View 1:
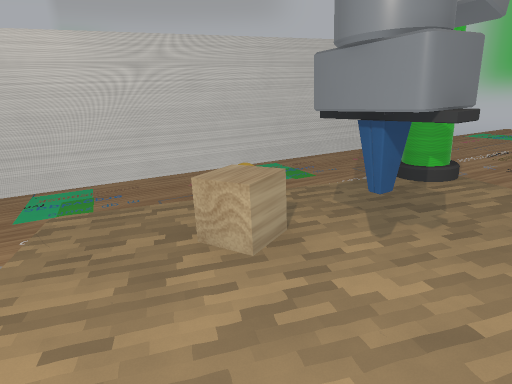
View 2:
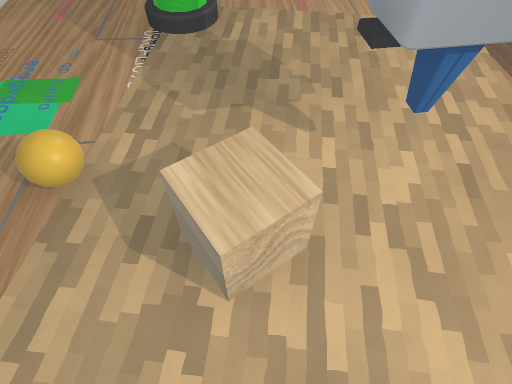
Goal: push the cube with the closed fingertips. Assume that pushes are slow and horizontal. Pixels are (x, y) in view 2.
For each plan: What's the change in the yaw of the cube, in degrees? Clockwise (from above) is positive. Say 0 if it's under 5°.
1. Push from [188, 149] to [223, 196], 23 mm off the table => 0
